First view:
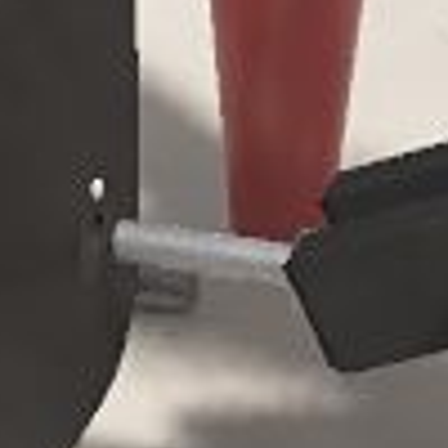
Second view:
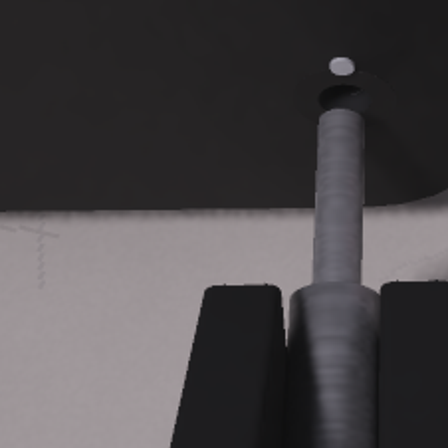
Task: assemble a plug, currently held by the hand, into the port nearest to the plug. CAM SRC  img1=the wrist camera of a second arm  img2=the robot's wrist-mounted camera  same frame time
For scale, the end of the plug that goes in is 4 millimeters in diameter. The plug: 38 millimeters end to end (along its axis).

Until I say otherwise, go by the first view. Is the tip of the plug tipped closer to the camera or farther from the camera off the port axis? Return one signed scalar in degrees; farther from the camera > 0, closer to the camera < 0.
+0.4

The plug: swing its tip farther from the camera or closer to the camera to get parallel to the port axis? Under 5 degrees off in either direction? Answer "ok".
ok
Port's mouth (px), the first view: [95, 236]
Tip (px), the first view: [114, 239]
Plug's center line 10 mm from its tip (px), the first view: [215, 254]
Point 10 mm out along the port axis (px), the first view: [196, 251]
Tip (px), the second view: [342, 116]
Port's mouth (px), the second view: [344, 99]
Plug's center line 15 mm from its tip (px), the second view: [337, 267]
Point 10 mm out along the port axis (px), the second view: [343, 195]
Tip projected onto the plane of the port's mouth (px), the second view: [342, 98]
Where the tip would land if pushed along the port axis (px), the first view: [95, 236]
